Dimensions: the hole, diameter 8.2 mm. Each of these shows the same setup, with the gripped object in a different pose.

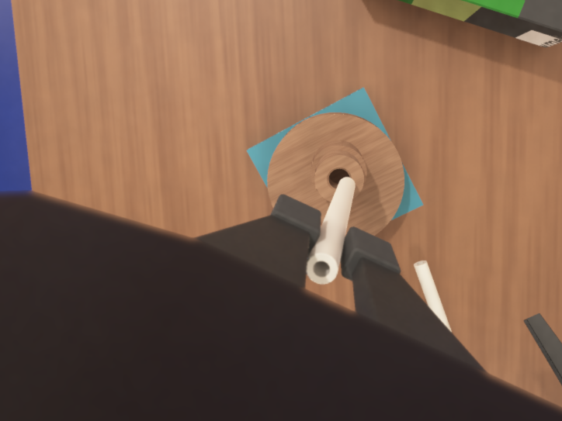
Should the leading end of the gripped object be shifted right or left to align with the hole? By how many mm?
2.8 mm left
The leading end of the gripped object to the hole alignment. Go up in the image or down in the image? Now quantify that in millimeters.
1.4 mm up

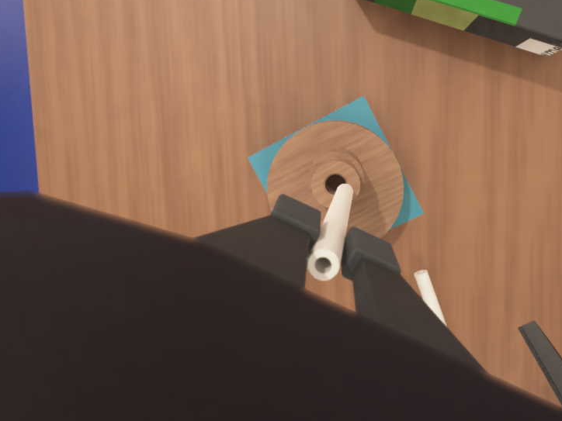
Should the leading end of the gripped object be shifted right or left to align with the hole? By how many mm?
3.7 mm left
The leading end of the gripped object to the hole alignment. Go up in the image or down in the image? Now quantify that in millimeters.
1.7 mm up

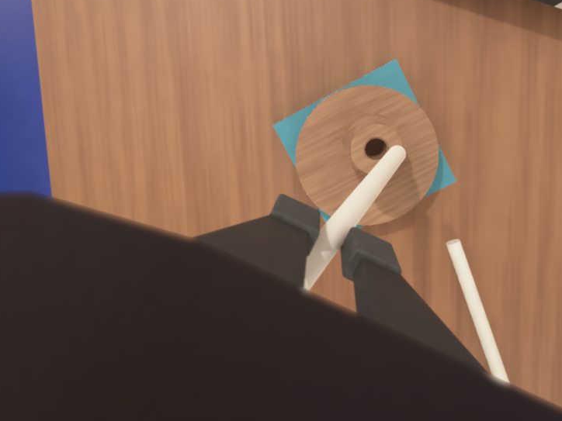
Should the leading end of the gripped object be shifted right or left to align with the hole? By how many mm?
7.2 mm left
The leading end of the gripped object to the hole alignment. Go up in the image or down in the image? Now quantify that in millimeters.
0.8 mm up

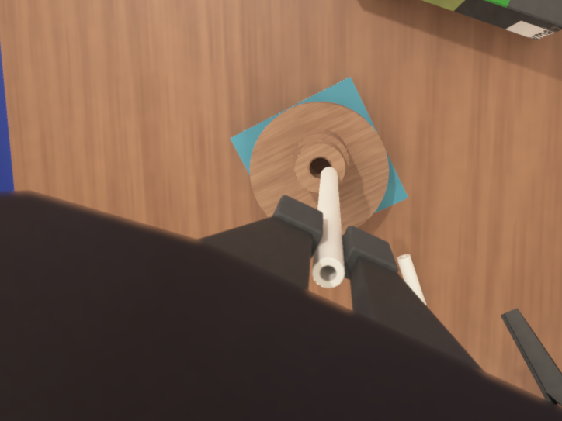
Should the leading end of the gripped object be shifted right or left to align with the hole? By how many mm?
3.5 mm left
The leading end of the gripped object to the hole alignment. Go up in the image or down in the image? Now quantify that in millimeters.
2.5 mm up

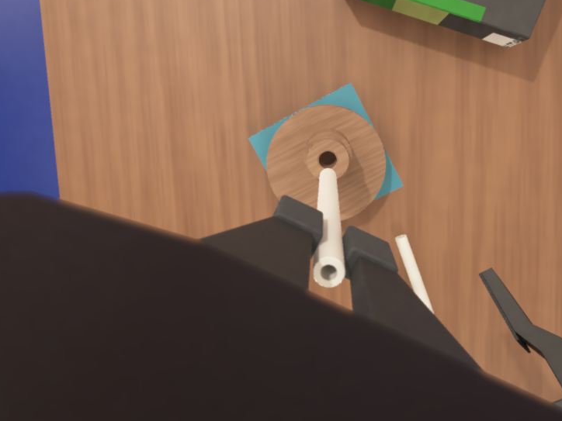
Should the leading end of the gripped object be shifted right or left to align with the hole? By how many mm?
0.0 mm
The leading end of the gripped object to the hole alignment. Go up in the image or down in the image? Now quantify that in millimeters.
0.0 mm

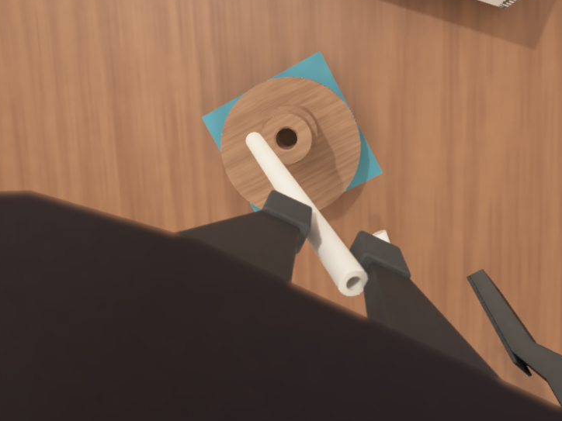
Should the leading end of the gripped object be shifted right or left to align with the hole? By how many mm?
11.5 mm right
